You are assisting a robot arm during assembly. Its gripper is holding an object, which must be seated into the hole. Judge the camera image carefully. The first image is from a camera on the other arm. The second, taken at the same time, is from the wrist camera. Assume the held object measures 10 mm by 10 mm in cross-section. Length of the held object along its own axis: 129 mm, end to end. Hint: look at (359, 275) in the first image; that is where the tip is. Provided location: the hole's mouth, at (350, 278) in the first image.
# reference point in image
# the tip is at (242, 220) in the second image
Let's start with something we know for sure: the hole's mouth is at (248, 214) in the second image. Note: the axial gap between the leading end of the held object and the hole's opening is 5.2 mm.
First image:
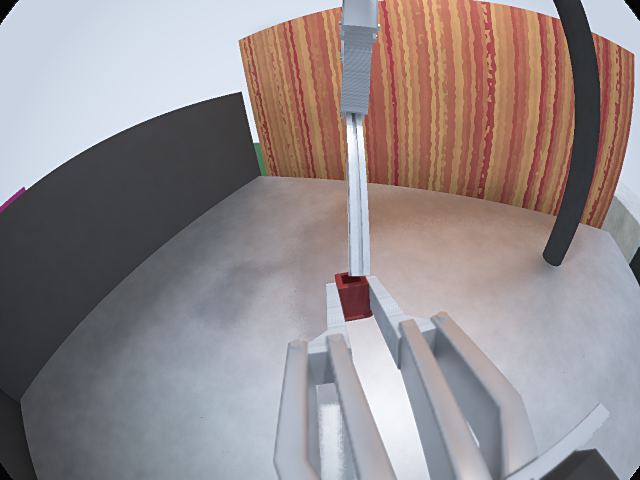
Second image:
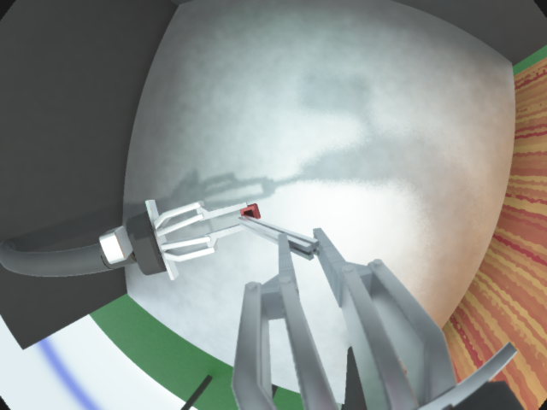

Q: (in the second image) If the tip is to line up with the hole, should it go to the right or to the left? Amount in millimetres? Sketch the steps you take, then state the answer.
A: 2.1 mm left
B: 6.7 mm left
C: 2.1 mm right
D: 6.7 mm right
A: Tip at (242, 220), hole at (248, 214)
Gap along the axis ≈ 5.2 mm
Pushed straight in, it lands at (243, 219)
Its miss has a component of 5.6 px to the left
Scale that way ≈ 0.83 px/mm
Offset = 5.6 / 0.83 = 6.7 mm
So: D
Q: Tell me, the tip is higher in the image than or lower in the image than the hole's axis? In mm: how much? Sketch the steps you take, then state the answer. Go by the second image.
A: Tip at (242, 220), hole at (248, 214)
Gap along the axis ≈ 5.2 mm
Pushed straight in, it lands at (243, 219)
Its miss has a component of 5.0 px toward the bottom of the picture
Scale that way ≈ 0.84 px/mm
Offset = 5.0 / 0.84 = 6.0 mm
So: 6.0 mm lower
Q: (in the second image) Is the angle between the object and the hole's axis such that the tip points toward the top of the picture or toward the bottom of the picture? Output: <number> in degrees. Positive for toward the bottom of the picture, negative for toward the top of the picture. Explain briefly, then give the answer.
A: Tip at (242, 220)
50 mm back along its center line: (260, 228)
If it were straight, that would be at (233, 228)
The difference has a component of 1.0 px toward the bottom of the picture
At about 1.06 px/mm, that's 1.0 / 1.06 = 0.9 mm
Its tail end leans asin(0.9 / 50) = 1° that way, so its tip points toward the top of the picture
So: -1
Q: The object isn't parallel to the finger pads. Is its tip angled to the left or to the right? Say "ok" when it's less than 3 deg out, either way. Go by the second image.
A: left
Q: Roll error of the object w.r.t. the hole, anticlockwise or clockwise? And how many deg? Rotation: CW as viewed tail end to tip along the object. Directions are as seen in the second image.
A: 2 deg anticlockwise
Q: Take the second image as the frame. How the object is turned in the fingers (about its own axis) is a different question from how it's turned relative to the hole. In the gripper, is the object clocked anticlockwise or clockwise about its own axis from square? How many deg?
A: 8 deg anticlockwise
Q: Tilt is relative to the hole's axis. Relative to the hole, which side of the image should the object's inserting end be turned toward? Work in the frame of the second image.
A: Right
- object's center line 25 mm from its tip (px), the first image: (358, 231)
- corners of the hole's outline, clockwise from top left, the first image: (340, 275), (358, 272), (361, 281), (343, 284)
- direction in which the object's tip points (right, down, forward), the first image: [0.00, 0.99, -0.15]
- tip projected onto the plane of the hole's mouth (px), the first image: (359, 283)
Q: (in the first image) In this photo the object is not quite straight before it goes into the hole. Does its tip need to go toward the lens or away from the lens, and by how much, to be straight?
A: Away from the lens, 30°
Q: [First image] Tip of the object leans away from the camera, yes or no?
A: No
